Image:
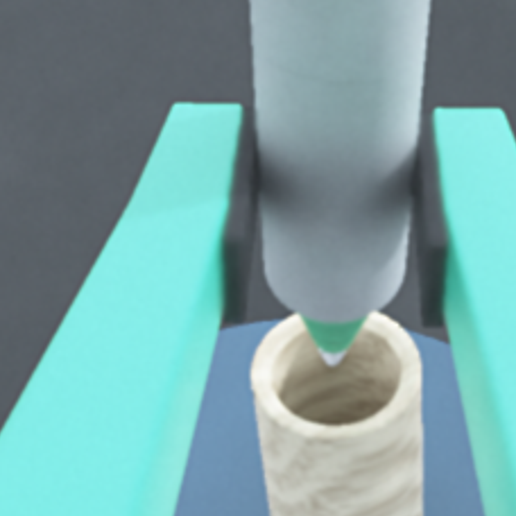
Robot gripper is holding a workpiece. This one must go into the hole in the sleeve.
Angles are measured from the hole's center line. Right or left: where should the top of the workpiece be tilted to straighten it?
left

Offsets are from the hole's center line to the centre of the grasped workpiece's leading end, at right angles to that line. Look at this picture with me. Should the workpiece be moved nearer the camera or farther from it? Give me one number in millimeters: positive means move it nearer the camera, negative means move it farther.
-4.9 mm

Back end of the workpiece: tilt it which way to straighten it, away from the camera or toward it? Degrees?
Away from the camera, 11°

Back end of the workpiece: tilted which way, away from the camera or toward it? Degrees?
Toward the camera, 11°

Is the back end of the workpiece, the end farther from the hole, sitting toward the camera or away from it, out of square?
Toward the camera
